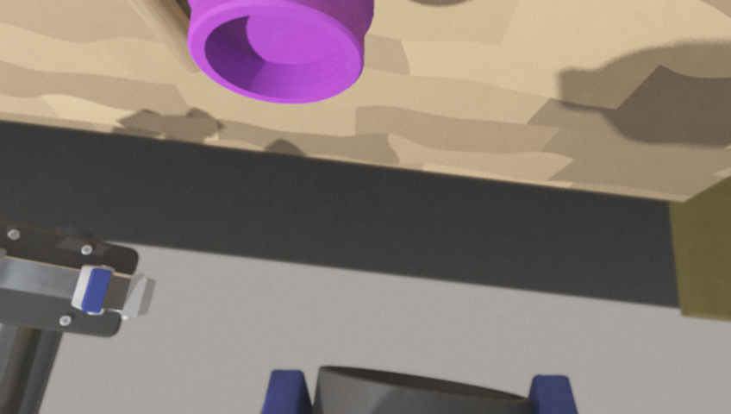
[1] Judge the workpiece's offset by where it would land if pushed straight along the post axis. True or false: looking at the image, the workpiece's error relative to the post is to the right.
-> True

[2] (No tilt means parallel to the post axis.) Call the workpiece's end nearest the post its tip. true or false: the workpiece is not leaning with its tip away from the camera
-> true

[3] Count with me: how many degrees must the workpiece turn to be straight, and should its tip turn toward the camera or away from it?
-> 4 degrees, away from the camera.

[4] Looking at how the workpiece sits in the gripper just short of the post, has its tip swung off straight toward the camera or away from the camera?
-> Its tip has swung 4° toward the camera.

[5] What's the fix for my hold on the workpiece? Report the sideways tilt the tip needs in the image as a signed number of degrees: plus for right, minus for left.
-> -7°

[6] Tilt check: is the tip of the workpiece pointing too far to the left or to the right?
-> right

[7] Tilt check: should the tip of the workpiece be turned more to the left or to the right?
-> left

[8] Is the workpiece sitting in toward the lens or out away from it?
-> out

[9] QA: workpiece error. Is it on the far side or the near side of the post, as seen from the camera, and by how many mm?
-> Far side, 9.1 mm
